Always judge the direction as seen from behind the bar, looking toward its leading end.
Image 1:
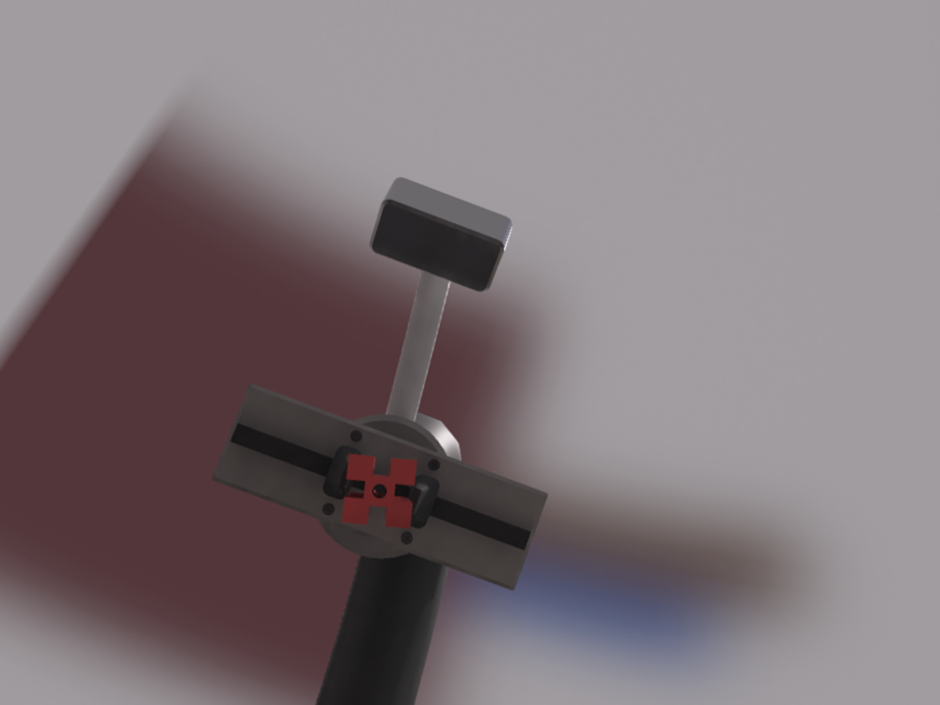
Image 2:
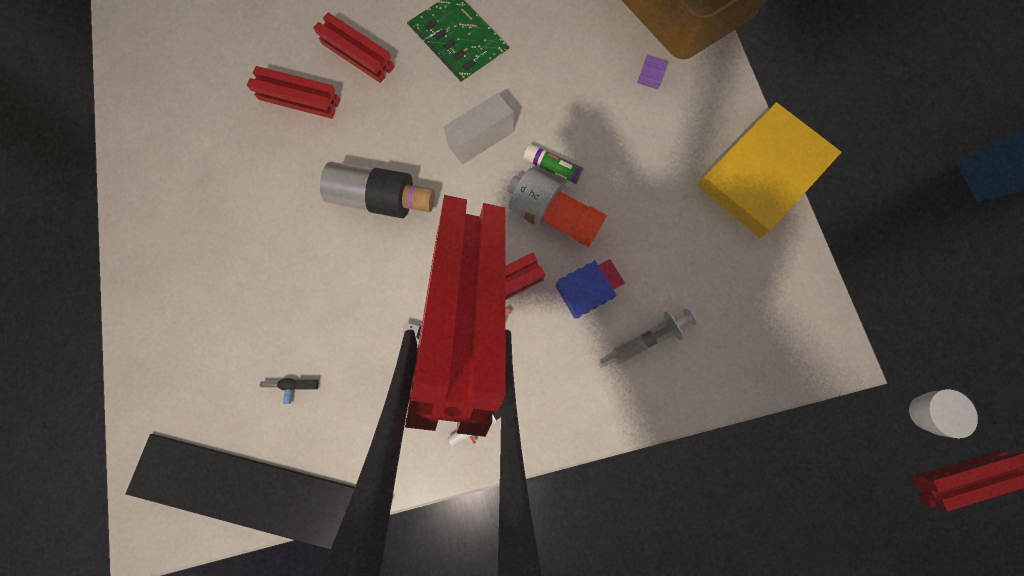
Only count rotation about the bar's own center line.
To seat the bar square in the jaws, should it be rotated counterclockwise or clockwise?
counterclockwise
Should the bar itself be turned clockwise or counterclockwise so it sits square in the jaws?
counterclockwise
